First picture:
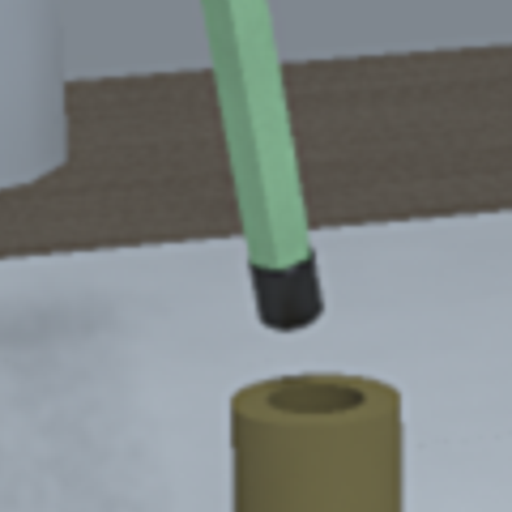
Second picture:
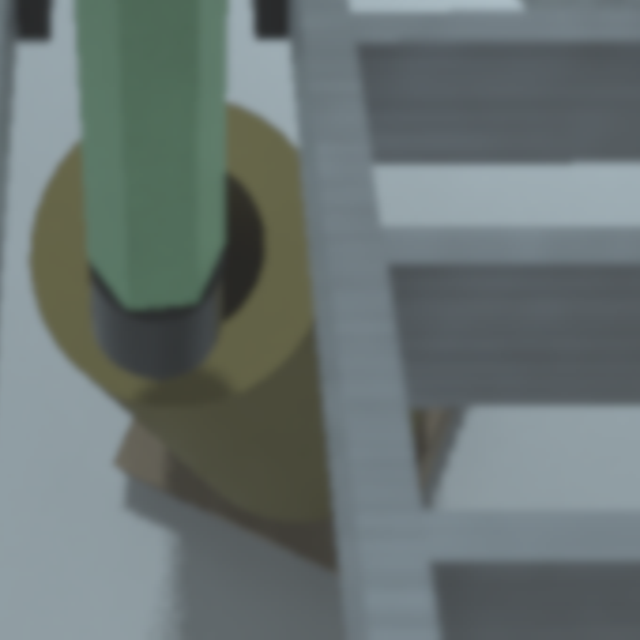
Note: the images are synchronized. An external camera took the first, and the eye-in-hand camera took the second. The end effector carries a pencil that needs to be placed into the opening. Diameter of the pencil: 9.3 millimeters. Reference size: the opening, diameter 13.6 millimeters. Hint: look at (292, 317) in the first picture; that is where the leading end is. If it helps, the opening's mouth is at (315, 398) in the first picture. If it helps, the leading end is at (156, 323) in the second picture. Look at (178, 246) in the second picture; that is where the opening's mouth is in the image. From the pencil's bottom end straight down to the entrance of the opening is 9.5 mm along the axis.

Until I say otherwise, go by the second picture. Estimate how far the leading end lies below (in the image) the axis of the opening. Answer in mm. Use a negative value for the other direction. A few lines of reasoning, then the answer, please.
Leading end at (156, 323), opening at (178, 246)
Gap along the axis ≈ 9.5 mm
Pushed straight in, it lands at (185, 353)
Its miss has a component of 107.0 px toward the bottom of the picture
Scale that way ≈ 13.57 px/mm
Offset = 107.0 / 13.57 = 7.9 mm
So: 7.9

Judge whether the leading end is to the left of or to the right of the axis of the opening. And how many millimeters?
right, 0.3 mm

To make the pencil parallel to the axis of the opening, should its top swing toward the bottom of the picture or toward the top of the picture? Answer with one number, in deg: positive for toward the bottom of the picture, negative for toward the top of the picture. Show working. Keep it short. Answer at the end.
Leading end at (156, 323)
30 mm back along its center line: (153, 104)
If it were straight, that would be at (47, 210)
The difference has a component of 104.1 px toward the top of the picture
At about 15.96 px/mm, that's 104.1 / 15.96 = 6.5 mm
Its top leans asin(6.5 / 30) = 13° that way, so its leading end points toward the bottom of the picture
So: 13

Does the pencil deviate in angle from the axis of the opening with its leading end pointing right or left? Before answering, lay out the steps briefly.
Leading end at (156, 323)
30 mm back along its center line: (153, 104)
If it were straight, that would be at (47, 210)
The difference has a component of 101.4 px right
At about 15.72 px/mm, that's 101.4 / 15.72 = 6.5 mm
Its top leans asin(6.5 / 30) = 13° that way, so its leading end points left
So: left
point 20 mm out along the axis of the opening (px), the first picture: (312, 258)
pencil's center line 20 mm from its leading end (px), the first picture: (269, 194)
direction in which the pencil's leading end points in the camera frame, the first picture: [0.13, 0.85, 0.52]
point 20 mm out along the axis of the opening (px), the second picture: (115, 172)
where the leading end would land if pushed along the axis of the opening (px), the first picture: (293, 383)

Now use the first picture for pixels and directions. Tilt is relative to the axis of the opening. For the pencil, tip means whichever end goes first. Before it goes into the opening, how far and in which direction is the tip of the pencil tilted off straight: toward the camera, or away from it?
16° away from the camera

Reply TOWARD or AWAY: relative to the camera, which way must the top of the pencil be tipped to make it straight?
AWAY
